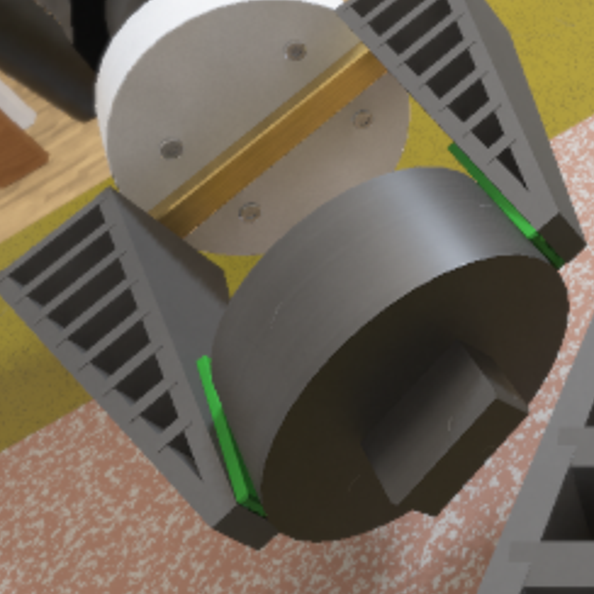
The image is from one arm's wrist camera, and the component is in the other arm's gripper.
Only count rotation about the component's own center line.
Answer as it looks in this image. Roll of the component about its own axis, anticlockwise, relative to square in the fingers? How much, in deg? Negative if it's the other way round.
7
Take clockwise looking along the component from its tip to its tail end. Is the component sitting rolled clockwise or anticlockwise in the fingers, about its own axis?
Anticlockwise
